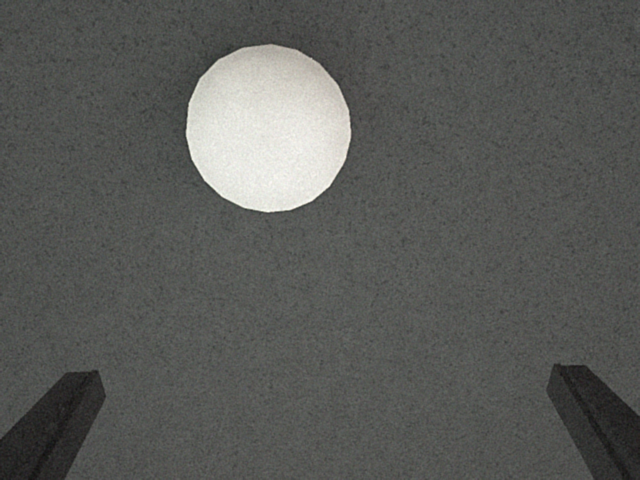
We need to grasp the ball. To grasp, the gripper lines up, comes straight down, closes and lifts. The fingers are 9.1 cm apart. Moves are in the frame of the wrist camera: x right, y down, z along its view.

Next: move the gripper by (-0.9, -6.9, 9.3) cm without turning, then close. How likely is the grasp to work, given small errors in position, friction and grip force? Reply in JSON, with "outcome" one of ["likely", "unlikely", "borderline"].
{"outcome": "borderline"}
